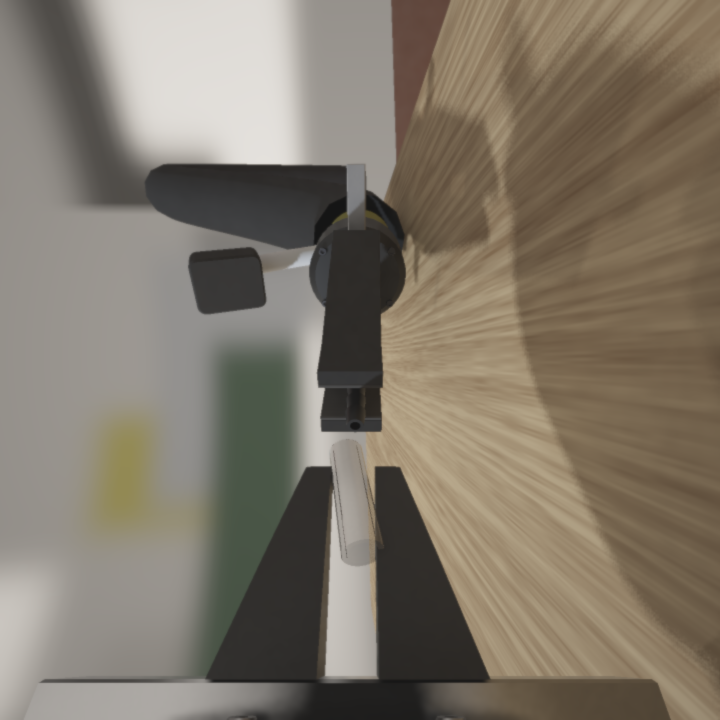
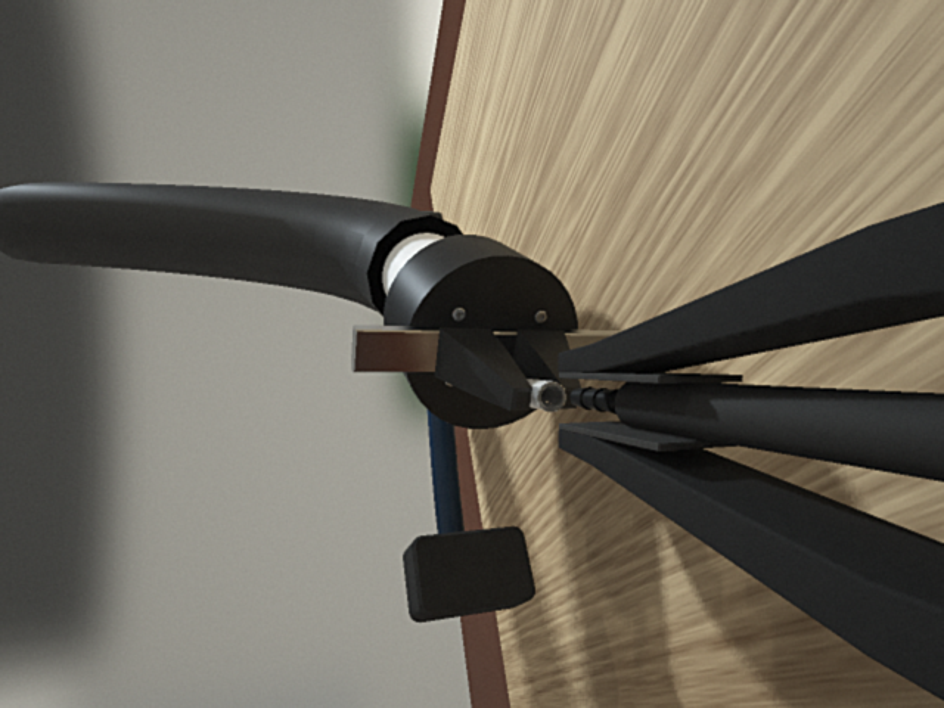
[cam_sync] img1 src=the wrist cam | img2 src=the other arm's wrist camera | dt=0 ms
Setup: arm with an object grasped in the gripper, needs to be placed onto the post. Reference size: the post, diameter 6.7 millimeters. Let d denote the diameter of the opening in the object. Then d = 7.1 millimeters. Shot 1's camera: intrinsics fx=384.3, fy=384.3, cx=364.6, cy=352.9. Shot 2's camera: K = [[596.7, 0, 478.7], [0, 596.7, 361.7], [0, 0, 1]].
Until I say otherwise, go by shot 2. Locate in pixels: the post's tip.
[577, 397]
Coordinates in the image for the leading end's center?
[552, 397]
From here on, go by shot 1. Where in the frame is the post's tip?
[355, 425]
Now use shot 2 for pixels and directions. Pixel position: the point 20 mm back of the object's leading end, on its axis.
[533, 393]
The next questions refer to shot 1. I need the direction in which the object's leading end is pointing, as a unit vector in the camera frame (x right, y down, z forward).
[-0.16, -0.49, 0.85]
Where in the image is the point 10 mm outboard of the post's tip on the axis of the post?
[354, 448]
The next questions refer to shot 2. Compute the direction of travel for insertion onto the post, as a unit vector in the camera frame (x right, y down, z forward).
[0.35, 0.00, -0.94]
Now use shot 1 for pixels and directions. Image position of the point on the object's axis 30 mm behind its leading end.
[361, 548]
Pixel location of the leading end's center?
[345, 451]
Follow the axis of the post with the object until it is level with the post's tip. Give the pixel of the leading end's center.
[347, 424]
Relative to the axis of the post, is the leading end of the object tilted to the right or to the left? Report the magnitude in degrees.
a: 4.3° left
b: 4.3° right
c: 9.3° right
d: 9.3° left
d
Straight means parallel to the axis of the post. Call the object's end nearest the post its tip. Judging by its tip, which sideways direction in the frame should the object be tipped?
Right
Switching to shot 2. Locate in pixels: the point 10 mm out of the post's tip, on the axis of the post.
[561, 395]
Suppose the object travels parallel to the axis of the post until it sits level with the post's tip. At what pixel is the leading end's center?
[570, 399]
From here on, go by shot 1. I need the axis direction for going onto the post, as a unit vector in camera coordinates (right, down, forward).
[0.00, -0.50, 0.87]
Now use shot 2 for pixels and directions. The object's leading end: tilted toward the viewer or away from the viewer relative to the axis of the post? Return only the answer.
toward
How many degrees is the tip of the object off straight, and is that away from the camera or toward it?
9.3°, toward the camera
